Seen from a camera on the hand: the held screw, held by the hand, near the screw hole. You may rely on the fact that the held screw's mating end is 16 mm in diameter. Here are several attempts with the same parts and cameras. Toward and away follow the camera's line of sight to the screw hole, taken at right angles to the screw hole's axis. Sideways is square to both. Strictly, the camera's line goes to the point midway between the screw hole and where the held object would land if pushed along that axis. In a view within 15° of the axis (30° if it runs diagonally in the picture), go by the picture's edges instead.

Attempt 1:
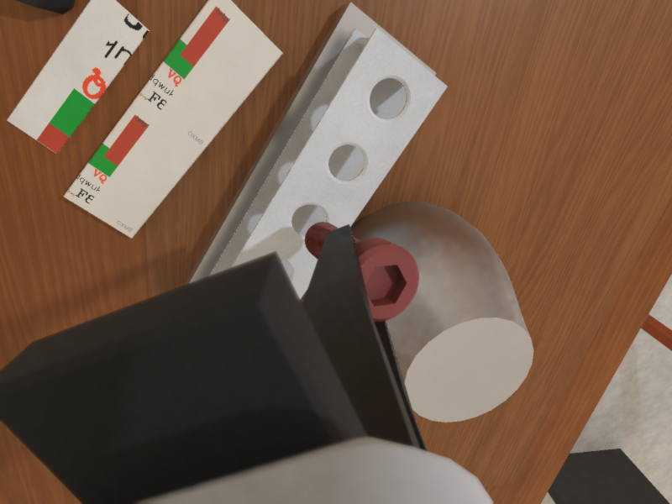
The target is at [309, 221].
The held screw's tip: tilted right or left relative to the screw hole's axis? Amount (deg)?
12° left

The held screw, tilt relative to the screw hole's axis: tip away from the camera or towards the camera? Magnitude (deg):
9° away

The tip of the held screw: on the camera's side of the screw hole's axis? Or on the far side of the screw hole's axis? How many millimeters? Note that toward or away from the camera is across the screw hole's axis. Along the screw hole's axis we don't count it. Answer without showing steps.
0.1 mm to the camera's side

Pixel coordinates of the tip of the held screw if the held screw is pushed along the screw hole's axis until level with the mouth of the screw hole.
[314, 219]

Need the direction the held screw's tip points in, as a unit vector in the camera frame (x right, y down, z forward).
[-0.34, -0.27, 0.90]

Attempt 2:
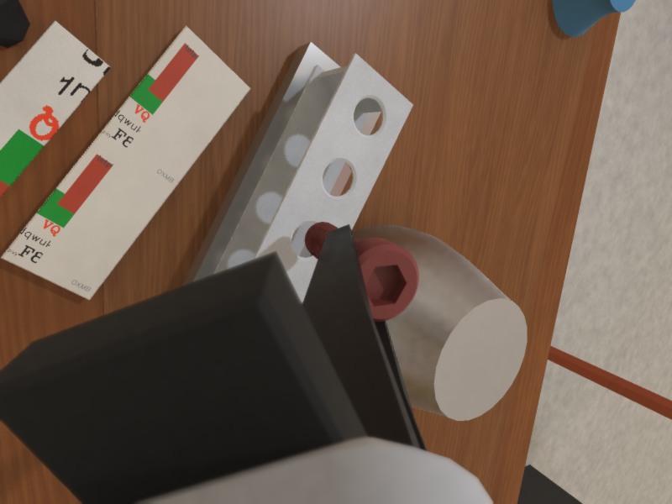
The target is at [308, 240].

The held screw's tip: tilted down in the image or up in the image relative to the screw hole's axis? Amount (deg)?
5° up

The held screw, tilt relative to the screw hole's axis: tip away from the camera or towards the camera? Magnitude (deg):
9° away

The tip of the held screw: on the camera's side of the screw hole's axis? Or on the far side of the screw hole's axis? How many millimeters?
3.8 mm to the camera's side

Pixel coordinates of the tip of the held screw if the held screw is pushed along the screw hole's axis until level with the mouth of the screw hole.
[305, 231]

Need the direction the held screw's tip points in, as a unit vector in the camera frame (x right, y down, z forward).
[-0.34, -0.27, 0.90]

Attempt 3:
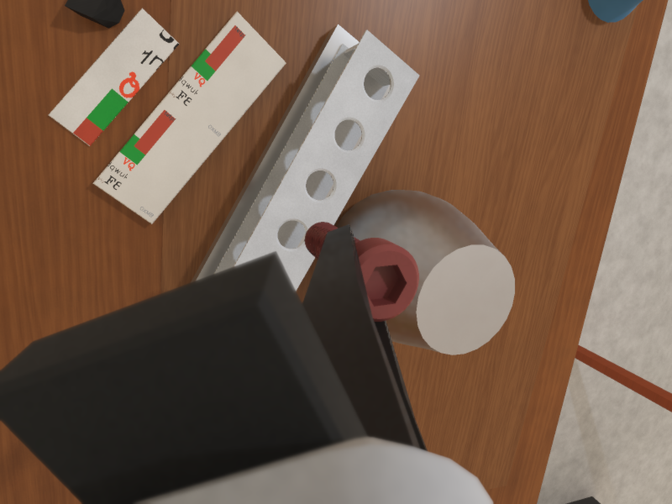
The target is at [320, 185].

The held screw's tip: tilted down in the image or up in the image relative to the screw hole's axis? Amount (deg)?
0°

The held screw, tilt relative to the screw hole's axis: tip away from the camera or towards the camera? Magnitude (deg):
0°

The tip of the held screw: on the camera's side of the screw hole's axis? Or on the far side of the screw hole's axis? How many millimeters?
9.3 mm to the camera's side

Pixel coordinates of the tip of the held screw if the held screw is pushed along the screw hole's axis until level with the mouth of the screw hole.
[288, 215]

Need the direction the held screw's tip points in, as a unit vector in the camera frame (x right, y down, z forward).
[-0.34, -0.27, 0.90]

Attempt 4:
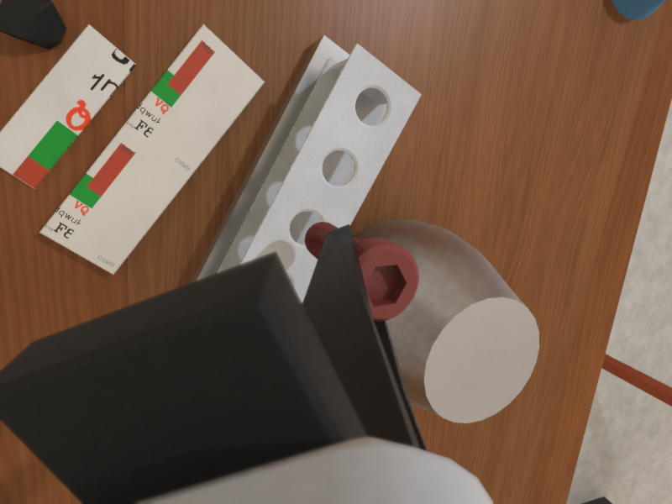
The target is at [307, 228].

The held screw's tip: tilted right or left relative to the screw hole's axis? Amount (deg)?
0°

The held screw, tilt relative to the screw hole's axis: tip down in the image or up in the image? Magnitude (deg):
0°

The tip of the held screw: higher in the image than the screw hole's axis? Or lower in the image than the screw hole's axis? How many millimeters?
0.0 mm

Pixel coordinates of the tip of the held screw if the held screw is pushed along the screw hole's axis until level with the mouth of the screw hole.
[307, 228]

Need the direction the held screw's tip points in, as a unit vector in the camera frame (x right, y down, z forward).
[-0.34, -0.27, 0.90]

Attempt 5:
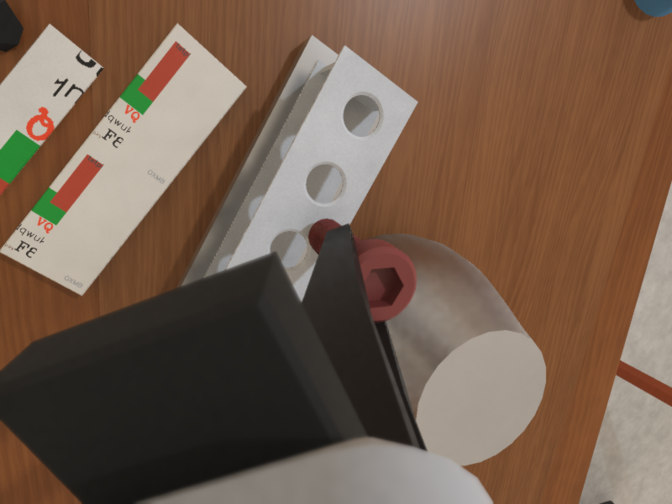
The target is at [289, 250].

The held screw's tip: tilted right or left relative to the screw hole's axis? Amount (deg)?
2° right

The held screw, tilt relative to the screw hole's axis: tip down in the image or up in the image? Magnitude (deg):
1° up

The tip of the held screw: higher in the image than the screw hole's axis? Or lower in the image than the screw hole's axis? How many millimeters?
6.5 mm higher

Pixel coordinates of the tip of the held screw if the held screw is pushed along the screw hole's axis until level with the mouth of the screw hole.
[322, 233]

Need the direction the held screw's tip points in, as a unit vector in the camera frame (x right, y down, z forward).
[-0.30, -0.30, 0.91]

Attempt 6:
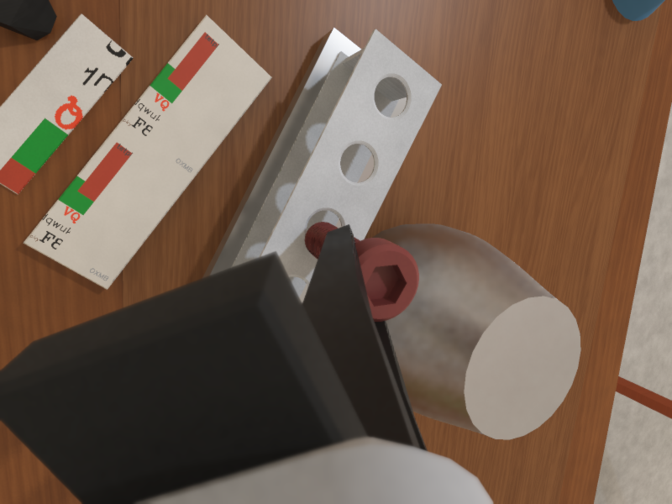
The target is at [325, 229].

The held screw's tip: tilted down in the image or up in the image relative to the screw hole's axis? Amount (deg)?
4° up

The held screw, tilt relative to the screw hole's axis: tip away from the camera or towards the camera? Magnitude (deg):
1° away

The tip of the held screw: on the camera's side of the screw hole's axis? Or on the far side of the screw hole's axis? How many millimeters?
1.1 mm to the camera's side

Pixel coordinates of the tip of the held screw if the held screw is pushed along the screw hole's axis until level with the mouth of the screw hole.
[319, 238]

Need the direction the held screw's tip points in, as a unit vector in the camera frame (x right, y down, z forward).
[-0.34, -0.27, 0.90]

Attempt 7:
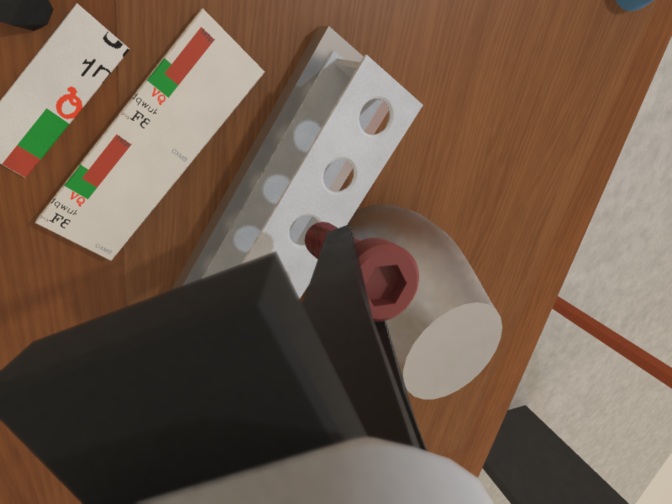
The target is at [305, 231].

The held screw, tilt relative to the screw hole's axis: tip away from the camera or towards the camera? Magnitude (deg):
12° away

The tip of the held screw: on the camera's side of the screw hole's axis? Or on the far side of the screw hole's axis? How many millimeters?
11.0 mm to the camera's side

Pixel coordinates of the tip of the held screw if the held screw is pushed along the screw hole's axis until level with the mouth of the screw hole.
[297, 213]

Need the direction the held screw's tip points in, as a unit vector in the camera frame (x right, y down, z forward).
[-0.34, -0.27, 0.90]

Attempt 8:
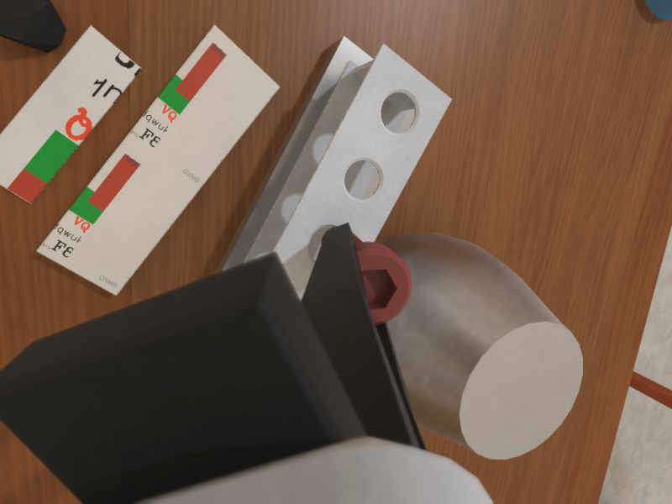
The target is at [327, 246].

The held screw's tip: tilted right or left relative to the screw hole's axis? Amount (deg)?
10° right

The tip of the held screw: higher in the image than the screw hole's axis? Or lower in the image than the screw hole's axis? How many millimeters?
1.5 mm higher

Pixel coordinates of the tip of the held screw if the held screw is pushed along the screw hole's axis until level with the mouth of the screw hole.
[337, 242]

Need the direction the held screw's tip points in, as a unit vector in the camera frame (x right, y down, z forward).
[-0.17, -0.26, 0.95]
